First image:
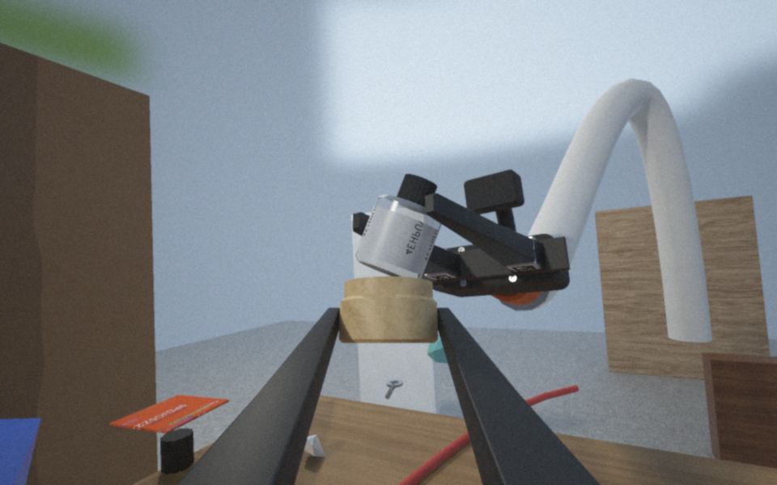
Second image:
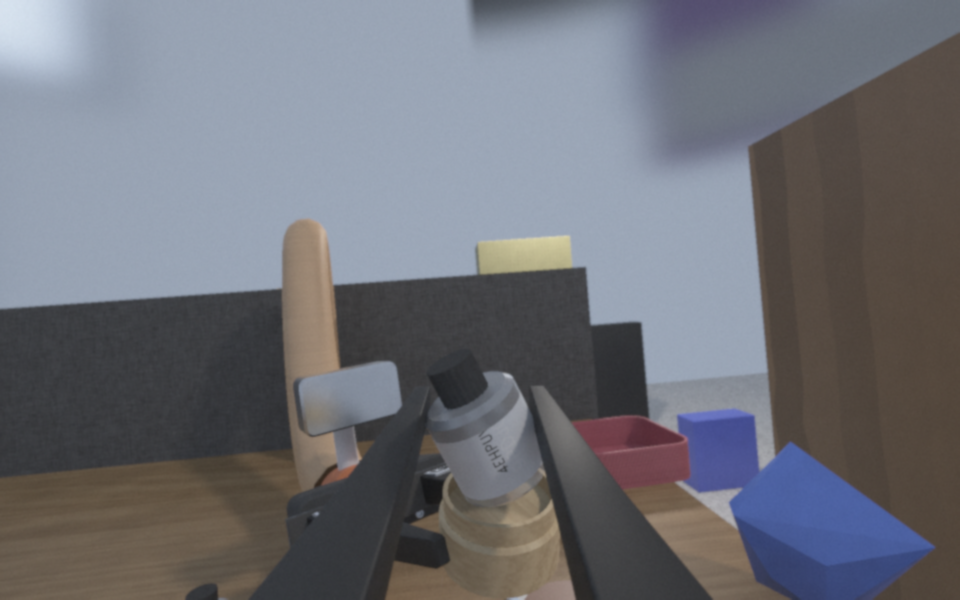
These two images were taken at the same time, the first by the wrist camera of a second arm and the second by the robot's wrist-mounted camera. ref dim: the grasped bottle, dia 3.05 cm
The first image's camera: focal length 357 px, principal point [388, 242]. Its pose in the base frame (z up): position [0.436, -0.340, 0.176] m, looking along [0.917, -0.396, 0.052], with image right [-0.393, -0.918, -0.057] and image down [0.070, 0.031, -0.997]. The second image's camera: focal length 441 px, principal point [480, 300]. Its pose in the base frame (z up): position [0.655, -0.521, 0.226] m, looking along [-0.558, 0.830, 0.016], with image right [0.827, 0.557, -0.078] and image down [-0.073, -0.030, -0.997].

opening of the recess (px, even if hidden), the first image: [388, 284]
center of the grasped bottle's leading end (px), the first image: [385, 271]
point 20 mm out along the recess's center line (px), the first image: [388, 238]
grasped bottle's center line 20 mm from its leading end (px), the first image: [402, 229]
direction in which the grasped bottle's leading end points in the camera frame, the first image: [-0.36, 0.93, -0.01]
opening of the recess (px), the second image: [499, 487]
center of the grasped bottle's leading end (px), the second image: [508, 475]
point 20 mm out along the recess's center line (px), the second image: [500, 431]
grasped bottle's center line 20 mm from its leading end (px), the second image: [481, 423]
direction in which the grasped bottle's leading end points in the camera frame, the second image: [0.44, 0.88, 0.18]
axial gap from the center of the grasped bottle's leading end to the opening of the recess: 5.9 mm
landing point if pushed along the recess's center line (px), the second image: [508, 491]
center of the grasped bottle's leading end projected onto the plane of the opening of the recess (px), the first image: [385, 285]
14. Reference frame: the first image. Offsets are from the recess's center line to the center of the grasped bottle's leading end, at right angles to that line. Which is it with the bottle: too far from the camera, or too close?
Too far from the camera, 3.3 mm.
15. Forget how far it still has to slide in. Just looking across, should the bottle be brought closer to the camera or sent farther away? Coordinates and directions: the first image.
closer
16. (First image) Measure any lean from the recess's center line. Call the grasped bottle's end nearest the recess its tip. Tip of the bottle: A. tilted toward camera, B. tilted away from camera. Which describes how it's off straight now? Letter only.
B
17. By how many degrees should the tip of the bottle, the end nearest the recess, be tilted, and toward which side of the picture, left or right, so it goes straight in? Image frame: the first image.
21° to the right
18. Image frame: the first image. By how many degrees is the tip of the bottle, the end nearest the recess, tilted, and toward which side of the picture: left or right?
21° to the left
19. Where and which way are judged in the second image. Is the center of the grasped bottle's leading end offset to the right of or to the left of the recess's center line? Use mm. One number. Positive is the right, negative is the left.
2.9
